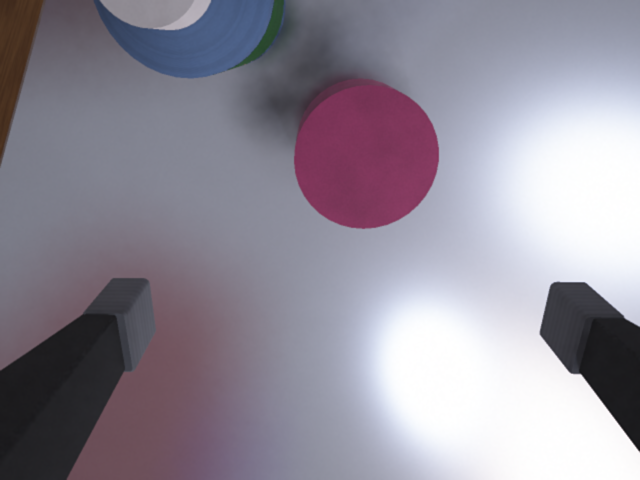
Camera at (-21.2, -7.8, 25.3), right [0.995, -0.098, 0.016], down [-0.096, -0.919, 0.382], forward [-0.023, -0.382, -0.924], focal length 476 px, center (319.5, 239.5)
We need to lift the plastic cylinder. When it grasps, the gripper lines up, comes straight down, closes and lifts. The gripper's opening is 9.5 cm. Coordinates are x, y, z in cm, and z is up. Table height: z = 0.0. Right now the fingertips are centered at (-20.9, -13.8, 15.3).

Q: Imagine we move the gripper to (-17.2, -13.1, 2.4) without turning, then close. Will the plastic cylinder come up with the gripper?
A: No

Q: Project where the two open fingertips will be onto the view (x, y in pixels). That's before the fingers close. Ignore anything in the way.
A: (307, 149) and (502, 152)
